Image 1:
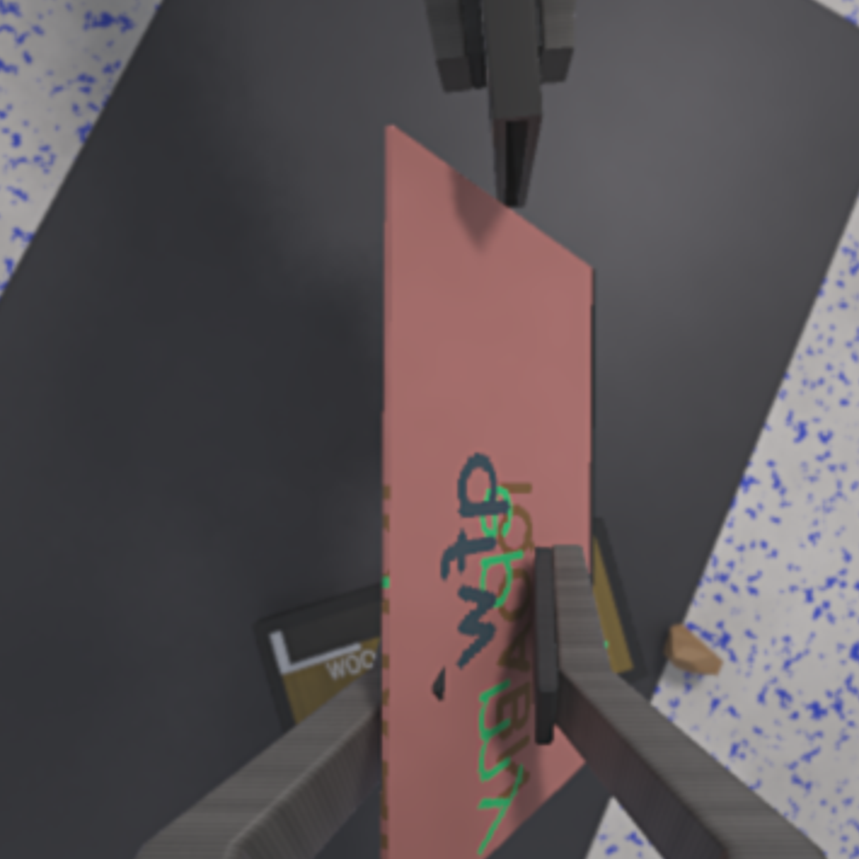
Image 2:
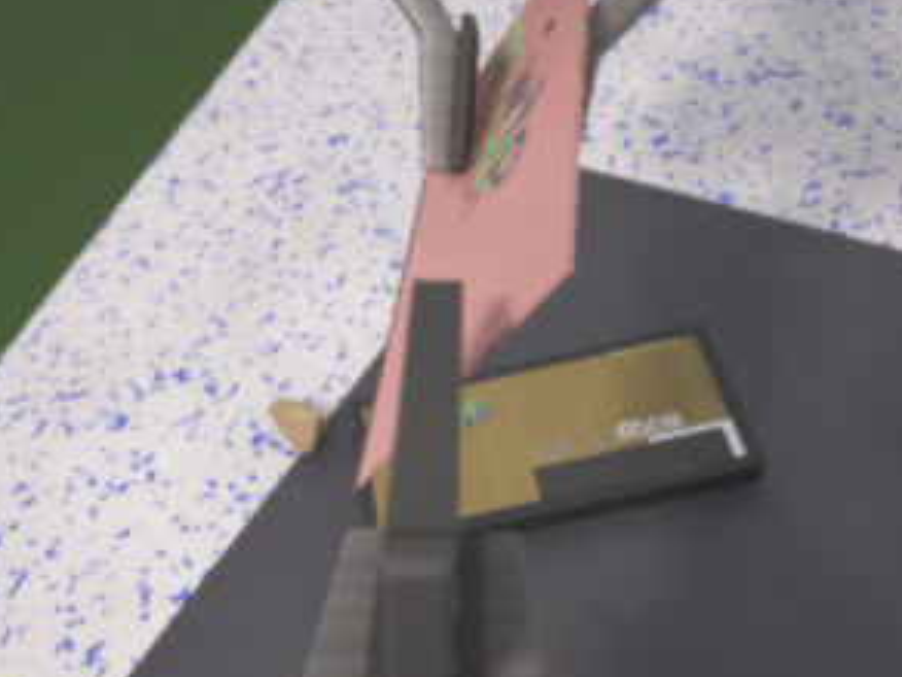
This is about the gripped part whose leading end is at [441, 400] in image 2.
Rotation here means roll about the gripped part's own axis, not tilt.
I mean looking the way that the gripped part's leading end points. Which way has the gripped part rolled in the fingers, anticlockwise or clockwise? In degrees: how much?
anticlockwise, 29.7 degrees
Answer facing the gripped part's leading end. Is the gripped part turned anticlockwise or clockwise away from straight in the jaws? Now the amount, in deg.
clockwise, 29.7 degrees
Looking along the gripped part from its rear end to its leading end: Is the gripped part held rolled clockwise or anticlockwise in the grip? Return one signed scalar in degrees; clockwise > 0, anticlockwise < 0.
-29.7
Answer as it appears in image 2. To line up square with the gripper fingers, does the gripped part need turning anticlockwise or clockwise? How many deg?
anticlockwise, 29.7 degrees
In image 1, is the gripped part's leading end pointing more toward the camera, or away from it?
away
